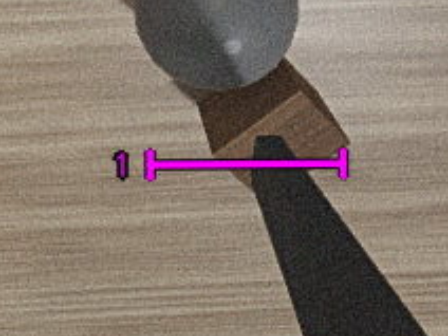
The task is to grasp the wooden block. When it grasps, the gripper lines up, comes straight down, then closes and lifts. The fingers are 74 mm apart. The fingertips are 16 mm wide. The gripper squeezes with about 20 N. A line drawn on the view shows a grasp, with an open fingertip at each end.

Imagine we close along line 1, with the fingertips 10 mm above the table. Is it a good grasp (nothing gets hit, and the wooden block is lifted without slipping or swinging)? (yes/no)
no
